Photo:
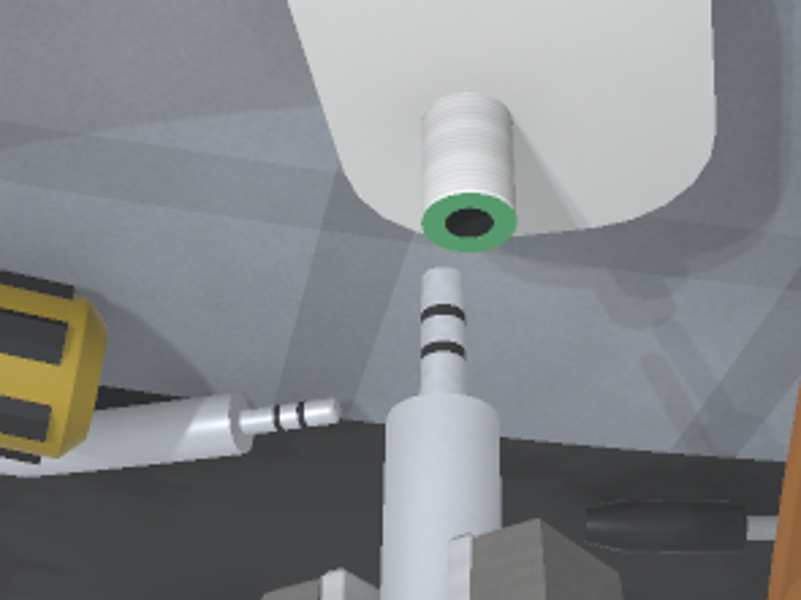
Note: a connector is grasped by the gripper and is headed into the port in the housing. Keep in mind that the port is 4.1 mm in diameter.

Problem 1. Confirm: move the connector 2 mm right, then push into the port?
Yes. It's already straight, so go ahead.
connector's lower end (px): (443, 274)
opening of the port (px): (469, 223)
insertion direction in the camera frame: [0.03, -0.70, 0.71]
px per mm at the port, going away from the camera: 7.3
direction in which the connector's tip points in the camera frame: [0.04, -0.70, 0.71]
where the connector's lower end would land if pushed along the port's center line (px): (443, 223)
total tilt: 0°
